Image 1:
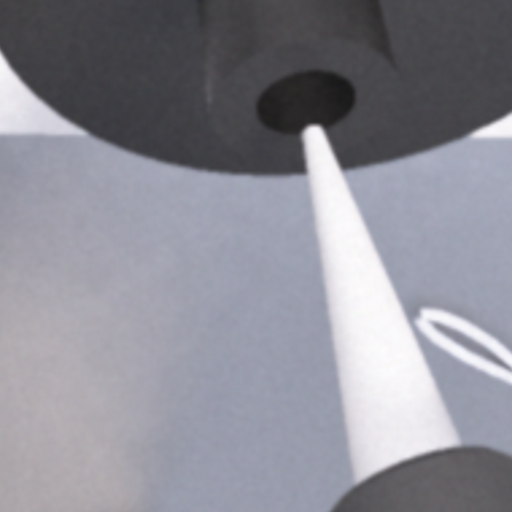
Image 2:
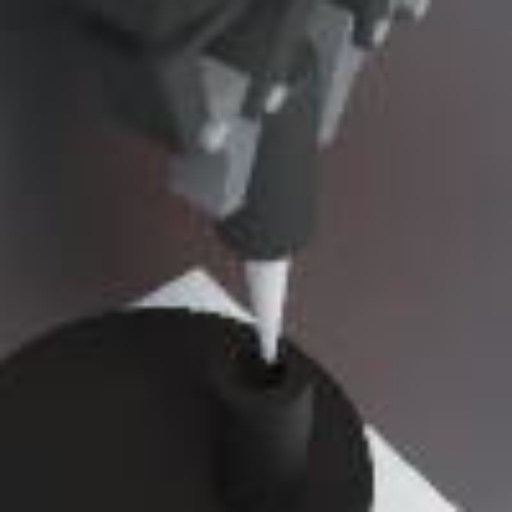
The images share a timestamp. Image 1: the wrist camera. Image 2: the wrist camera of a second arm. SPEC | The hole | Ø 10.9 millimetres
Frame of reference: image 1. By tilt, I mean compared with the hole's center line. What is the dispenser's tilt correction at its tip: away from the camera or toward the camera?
The tip needs 2° toward the camera.

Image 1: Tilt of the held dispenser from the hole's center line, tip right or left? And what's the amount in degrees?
5° left

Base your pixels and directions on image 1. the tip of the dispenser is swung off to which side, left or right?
left

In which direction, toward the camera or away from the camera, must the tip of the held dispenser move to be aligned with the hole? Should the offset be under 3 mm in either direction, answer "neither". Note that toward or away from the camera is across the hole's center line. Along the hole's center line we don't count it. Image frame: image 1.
neither
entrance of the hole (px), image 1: (306, 103)
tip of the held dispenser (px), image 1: (312, 132)
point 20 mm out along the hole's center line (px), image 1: (334, 263)
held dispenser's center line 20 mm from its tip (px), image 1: (359, 296)
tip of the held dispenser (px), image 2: (269, 356)
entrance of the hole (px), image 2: (259, 370)
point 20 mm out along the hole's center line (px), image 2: (259, 303)
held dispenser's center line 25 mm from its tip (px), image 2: (267, 278)
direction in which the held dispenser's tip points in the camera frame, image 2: [0.00, 0.59, 0.81]
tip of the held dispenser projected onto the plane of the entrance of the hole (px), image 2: (269, 375)
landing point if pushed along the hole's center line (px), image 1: (304, 90)
